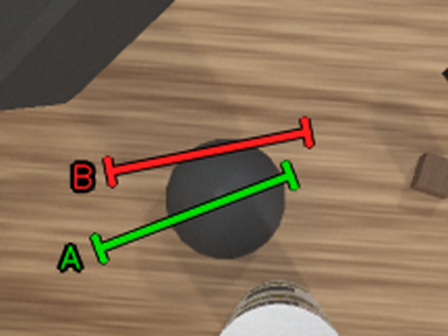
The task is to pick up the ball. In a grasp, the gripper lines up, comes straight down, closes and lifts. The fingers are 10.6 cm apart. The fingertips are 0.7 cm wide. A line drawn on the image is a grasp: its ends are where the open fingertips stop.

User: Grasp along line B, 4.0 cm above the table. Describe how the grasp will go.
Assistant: It slips out as the fingers close.
